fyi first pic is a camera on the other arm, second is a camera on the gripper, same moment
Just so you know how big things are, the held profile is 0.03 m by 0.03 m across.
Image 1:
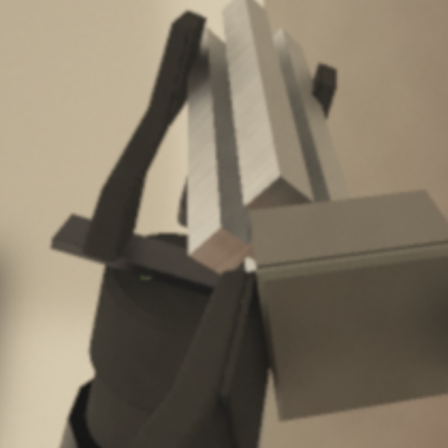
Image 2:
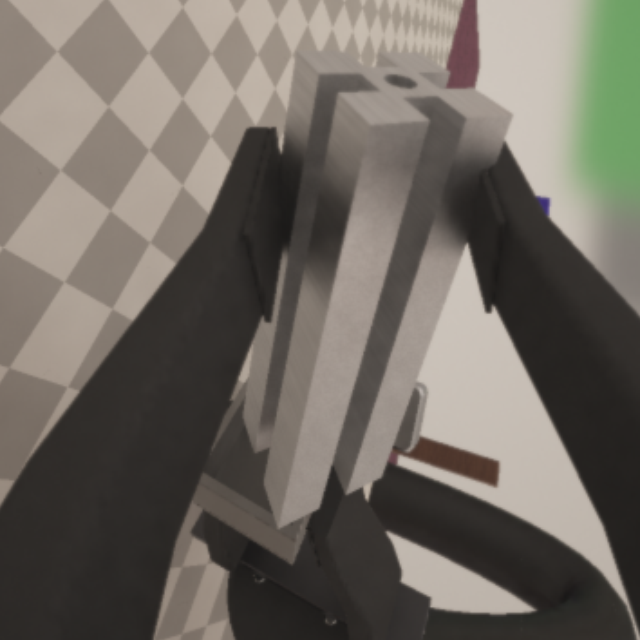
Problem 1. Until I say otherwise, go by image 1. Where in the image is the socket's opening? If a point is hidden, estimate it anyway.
[342, 272]
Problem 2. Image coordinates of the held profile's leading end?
[279, 249]
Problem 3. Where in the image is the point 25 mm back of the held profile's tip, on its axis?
[269, 187]
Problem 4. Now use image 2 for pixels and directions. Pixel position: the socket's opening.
[272, 442]
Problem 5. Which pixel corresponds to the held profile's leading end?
[310, 445]
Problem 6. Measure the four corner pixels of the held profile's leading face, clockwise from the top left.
[242, 416], [334, 382], [381, 477], [277, 529]
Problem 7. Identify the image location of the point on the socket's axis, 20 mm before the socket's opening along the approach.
[273, 413]
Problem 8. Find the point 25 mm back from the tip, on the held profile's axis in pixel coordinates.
[324, 388]
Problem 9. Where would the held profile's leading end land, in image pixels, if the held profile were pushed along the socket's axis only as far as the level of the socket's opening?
[307, 467]
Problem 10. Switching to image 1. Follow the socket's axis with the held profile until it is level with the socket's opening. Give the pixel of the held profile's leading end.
[285, 285]
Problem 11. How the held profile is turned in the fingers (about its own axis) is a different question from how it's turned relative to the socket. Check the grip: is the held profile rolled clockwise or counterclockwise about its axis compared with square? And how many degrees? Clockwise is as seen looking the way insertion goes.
counterclockwise, 28 degrees
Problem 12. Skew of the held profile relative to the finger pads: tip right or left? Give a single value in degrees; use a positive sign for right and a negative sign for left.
14
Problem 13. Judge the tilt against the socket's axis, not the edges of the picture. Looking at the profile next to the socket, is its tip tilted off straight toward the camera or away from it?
Its tip is tilted off away from the camera.
